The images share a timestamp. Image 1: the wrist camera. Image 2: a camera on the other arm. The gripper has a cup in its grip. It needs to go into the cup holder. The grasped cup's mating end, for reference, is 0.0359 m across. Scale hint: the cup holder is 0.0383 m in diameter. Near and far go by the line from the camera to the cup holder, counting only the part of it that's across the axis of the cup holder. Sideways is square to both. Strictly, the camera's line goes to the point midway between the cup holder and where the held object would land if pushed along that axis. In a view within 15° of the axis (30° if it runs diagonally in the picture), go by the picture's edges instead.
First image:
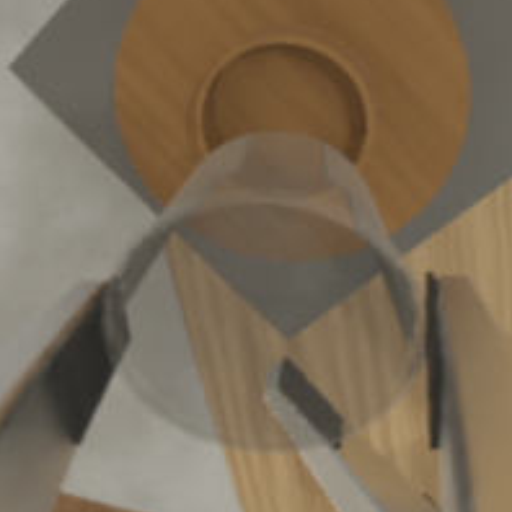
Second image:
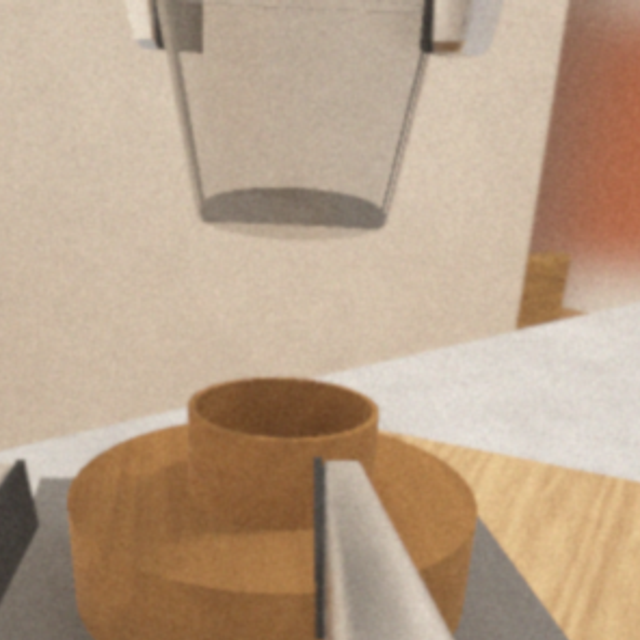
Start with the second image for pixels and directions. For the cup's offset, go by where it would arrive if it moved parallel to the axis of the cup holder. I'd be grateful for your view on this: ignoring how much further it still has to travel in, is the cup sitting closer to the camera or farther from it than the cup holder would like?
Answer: closer

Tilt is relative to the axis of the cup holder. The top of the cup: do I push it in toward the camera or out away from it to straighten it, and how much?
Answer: Out away from the camera, 7 degrees

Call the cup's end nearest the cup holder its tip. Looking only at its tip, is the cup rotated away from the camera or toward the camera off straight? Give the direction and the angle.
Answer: Away from the camera, 7°
